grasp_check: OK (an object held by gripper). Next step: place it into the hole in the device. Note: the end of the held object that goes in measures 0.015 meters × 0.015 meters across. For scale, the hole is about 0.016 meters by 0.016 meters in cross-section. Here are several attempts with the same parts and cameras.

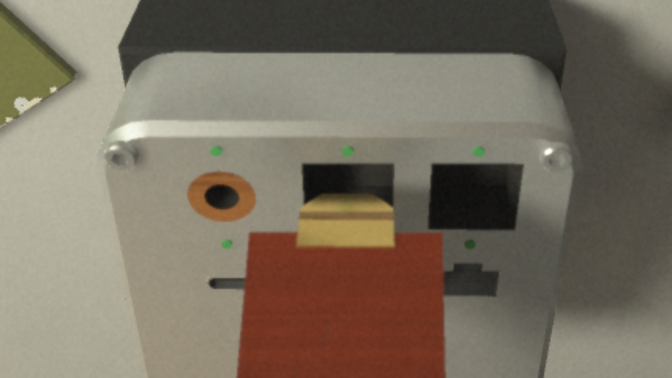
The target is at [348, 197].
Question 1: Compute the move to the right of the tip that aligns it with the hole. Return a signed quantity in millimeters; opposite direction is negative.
0.0
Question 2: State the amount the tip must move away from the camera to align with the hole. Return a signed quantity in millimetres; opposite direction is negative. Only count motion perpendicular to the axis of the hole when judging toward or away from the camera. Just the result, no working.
0.0
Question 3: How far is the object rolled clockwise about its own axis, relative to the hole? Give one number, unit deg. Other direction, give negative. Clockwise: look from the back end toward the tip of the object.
0
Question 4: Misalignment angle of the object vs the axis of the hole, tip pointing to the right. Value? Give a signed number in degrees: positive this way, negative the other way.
0
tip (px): [347, 212]
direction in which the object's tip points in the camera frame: [-0.01, -0.50, 0.87]

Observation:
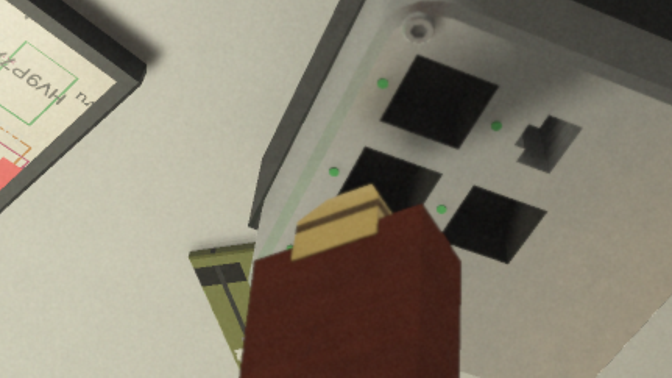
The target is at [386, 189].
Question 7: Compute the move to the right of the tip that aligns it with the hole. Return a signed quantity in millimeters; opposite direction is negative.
4.5
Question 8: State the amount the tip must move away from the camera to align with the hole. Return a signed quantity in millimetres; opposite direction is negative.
6.9
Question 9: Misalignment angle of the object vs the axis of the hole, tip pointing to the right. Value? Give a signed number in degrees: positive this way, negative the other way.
1
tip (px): [361, 208]
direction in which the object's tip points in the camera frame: [0.04, -0.52, 0.85]

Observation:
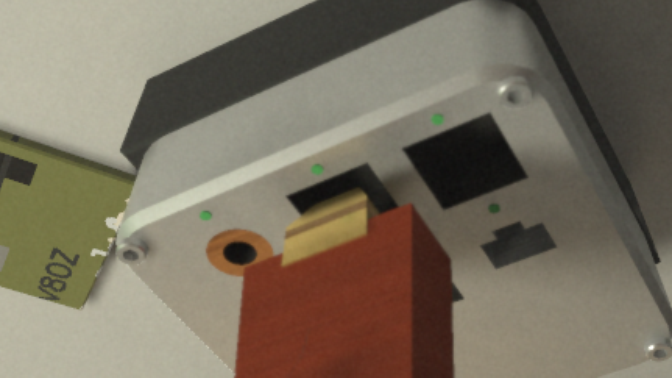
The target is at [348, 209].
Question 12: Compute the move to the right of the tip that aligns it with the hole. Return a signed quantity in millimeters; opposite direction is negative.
-0.1
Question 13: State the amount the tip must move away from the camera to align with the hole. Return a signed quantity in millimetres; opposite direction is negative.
-0.3
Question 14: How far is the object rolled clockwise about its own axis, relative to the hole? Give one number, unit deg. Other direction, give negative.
0
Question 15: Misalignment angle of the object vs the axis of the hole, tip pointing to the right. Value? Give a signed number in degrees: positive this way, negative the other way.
0
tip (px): [349, 211]
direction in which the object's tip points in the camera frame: [0.00, -0.50, 0.87]

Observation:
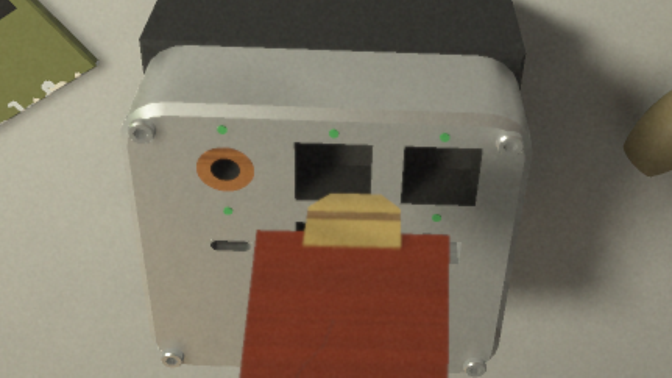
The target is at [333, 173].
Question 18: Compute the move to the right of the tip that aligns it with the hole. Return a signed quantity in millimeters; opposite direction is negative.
-4.8
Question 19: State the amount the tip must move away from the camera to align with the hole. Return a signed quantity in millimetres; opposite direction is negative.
14.1
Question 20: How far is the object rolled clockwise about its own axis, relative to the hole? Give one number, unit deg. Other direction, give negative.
-2
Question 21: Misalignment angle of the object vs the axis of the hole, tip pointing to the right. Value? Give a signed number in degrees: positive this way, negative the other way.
1
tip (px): [356, 212]
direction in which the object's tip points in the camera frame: [0.02, -0.50, 0.87]
